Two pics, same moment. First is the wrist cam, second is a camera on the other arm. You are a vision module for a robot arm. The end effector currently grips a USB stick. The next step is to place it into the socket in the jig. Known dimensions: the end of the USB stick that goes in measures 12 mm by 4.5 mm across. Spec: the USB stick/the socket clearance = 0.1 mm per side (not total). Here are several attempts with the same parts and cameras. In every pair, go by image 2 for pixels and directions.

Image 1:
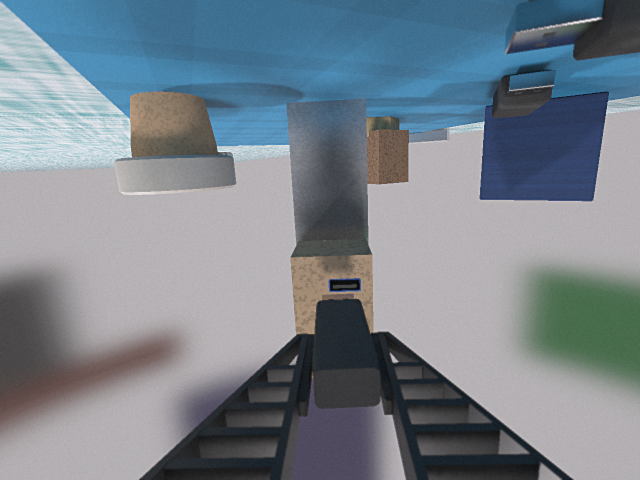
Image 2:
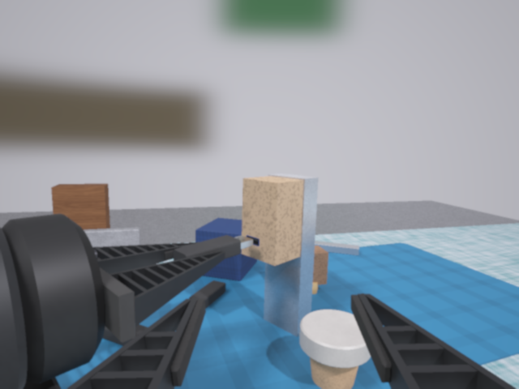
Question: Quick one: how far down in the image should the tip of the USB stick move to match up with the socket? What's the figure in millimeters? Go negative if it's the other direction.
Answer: 1.2
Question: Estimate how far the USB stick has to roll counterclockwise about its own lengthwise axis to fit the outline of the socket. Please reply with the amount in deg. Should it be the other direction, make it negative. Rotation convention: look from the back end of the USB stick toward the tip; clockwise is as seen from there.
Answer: 0.0
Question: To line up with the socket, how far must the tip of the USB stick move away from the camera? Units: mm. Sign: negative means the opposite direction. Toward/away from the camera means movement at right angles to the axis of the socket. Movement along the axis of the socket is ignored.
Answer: 3.7
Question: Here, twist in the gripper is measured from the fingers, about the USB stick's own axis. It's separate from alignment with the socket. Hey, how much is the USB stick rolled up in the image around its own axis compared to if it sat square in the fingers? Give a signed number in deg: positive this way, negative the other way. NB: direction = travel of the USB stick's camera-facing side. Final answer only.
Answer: 0.0
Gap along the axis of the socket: 8.1 mm

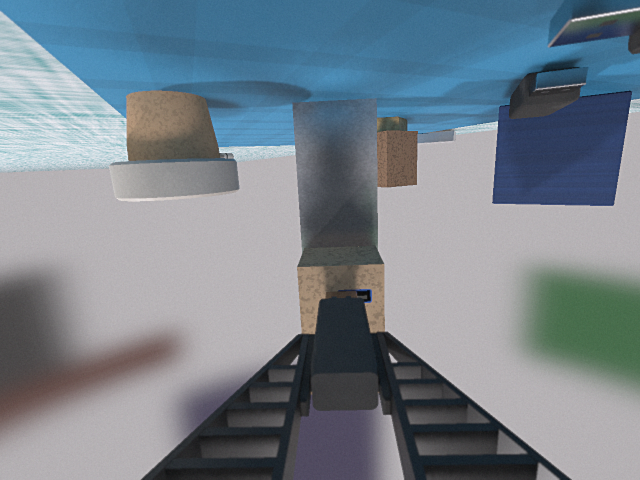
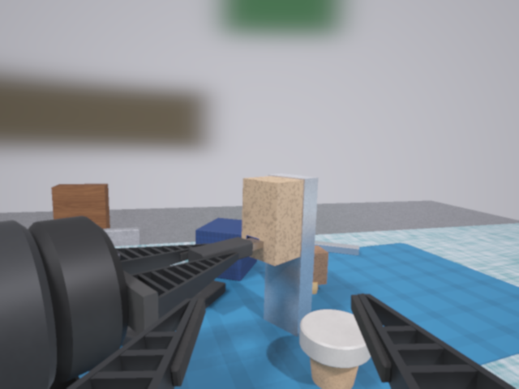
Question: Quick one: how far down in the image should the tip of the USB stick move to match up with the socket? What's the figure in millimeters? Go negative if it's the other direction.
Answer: -2.2
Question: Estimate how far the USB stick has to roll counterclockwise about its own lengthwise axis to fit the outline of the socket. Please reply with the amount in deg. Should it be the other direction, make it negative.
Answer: 0.0
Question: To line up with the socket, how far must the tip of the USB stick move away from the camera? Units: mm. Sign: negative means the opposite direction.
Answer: 4.7
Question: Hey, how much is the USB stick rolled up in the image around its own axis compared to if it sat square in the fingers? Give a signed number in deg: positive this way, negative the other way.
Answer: 0.0
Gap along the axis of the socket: 0.2 mm

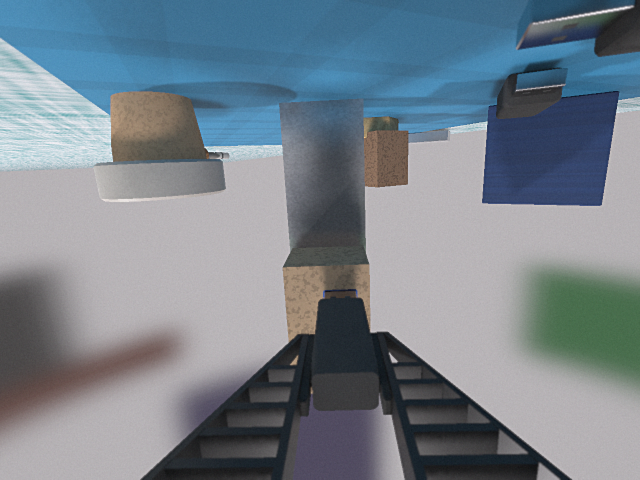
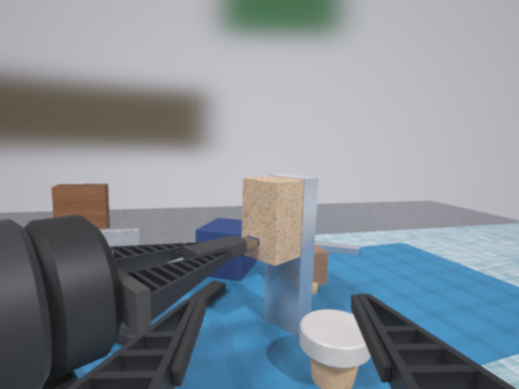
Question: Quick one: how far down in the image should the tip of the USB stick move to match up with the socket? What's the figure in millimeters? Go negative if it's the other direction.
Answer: -0.1
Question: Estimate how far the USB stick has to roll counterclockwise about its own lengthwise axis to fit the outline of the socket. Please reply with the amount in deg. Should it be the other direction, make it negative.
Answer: 0.0
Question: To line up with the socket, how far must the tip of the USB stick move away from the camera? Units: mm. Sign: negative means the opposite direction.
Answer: 0.0
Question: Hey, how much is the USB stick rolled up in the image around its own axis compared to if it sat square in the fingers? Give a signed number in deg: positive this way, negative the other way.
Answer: 0.0
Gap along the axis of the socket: 0.4 mm
